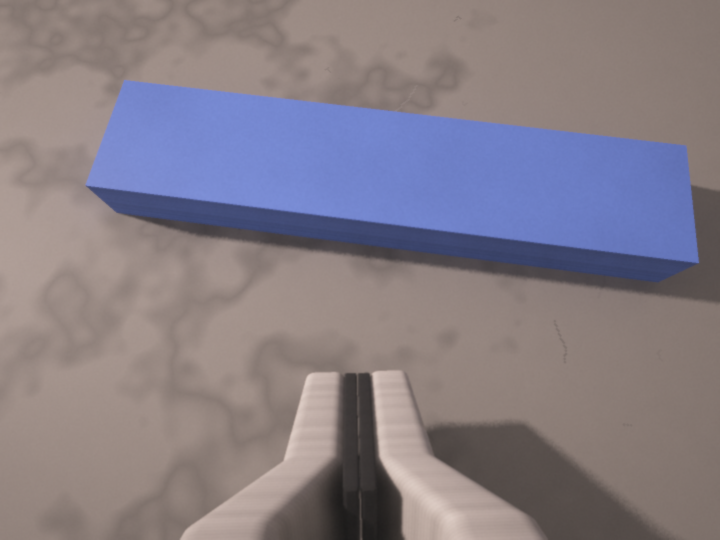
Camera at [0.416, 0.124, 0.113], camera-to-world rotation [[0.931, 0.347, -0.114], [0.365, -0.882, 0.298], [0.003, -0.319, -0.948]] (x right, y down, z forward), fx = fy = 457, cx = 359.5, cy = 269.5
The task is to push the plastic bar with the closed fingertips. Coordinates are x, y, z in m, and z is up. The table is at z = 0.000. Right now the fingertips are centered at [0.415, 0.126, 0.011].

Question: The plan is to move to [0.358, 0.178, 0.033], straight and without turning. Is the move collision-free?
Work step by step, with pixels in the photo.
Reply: Path of the gripper's tip: [358, 417] to [197, 73]
Height above the table: 0.011 m to 0.033 m
Nothing is in the way.
Answer: Yes.

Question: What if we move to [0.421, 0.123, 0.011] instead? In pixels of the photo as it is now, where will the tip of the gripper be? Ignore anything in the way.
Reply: [382, 439]
